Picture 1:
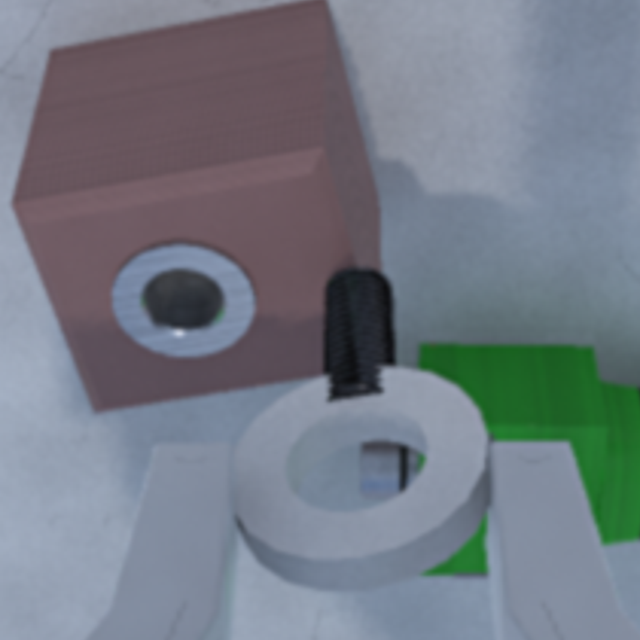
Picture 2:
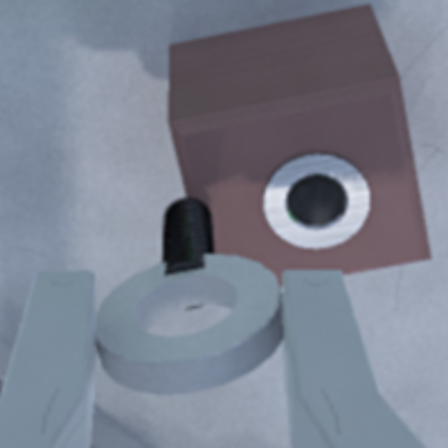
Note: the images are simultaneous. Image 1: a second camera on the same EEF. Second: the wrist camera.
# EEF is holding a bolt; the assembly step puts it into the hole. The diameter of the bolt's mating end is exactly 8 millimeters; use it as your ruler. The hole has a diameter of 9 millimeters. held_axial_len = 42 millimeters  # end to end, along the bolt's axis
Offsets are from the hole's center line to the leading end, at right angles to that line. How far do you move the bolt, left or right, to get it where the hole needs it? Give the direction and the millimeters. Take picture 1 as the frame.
19.7 mm left
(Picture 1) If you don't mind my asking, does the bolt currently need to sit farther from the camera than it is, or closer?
farther
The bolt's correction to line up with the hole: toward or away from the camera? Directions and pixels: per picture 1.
Away
